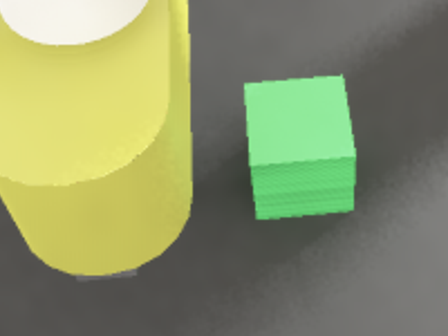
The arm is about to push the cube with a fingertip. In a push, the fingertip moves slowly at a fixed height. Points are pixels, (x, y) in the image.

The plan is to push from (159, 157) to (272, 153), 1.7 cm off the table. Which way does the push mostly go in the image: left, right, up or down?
right

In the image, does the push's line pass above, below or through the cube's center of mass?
Through it

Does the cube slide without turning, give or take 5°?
Yes
